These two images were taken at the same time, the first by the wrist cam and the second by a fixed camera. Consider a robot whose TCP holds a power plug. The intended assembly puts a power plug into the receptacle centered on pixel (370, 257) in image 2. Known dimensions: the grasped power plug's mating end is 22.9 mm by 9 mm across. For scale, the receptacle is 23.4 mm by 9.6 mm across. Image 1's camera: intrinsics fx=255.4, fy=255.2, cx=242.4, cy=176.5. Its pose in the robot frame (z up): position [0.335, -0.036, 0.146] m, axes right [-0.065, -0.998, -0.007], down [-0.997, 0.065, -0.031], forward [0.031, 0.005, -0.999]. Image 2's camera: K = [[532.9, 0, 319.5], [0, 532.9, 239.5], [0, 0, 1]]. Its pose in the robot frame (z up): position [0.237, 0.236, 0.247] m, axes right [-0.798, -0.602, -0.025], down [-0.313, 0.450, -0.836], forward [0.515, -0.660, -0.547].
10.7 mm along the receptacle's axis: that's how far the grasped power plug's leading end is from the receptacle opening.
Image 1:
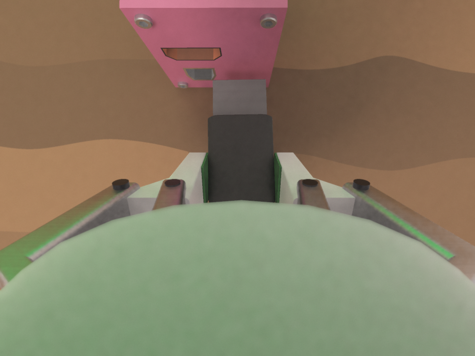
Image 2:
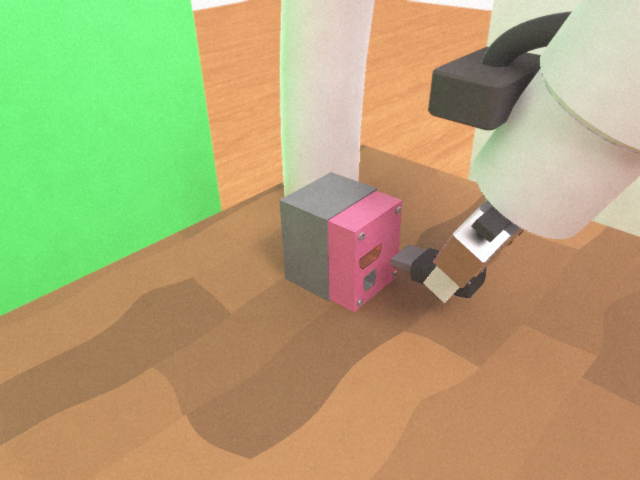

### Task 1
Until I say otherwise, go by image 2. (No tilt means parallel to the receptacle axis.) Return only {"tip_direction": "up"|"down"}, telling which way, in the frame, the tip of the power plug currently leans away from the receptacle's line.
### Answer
{"tip_direction": "down"}
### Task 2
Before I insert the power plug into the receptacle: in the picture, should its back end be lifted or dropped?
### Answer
Dropped
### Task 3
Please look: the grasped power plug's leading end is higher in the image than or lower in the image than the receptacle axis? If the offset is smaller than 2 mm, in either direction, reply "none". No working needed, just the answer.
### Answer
higher
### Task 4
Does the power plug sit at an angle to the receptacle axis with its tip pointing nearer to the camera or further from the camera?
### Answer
further
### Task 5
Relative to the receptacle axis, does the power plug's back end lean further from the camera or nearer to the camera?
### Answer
nearer
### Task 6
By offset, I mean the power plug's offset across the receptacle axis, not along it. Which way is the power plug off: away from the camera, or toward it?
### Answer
away
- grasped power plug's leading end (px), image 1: (239, 84)
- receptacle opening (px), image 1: (193, 54)
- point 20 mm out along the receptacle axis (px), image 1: (192, 100)
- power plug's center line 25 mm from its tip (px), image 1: (240, 138)
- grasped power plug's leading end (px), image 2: (399, 256)
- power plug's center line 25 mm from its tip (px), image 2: (431, 267)
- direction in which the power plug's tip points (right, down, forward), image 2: [-0.77, -0.26, 0.59]
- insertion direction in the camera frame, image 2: [-0.76, -0.34, 0.56]
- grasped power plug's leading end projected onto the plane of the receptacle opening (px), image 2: (386, 251)
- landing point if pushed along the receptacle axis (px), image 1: (239, 60)
